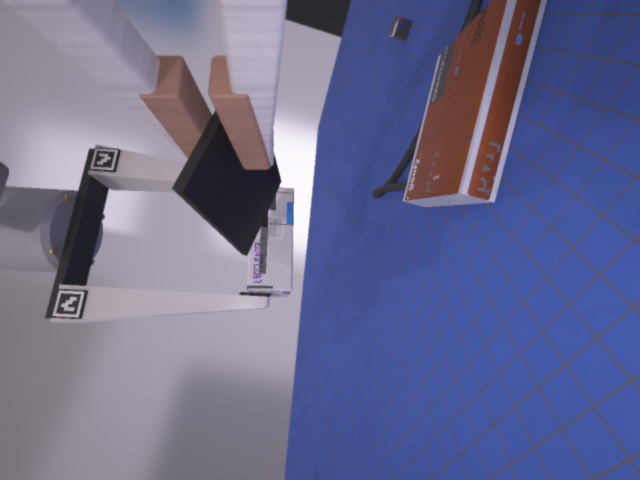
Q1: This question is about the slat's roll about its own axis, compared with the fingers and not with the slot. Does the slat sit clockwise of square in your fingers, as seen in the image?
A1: Yes
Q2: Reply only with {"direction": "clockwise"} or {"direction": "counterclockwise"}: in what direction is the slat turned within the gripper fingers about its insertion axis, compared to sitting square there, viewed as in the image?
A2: {"direction": "clockwise"}
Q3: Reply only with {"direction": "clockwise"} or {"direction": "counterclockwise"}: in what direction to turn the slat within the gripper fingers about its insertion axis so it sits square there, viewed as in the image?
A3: {"direction": "counterclockwise"}
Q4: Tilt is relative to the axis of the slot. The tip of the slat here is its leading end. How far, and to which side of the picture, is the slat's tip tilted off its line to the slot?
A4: 10° to the right
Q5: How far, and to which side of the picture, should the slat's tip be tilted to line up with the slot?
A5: 10° to the left
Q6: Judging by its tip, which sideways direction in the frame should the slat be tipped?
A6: Left
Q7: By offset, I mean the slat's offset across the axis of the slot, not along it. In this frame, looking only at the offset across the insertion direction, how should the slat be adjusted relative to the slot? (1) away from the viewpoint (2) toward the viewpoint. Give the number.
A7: 2
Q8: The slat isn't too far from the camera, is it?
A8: Yes, it is.
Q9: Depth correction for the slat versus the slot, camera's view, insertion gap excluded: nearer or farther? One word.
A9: nearer
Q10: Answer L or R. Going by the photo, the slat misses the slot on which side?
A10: L
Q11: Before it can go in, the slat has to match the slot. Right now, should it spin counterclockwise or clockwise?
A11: counterclockwise
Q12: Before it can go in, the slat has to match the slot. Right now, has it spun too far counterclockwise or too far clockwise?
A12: clockwise
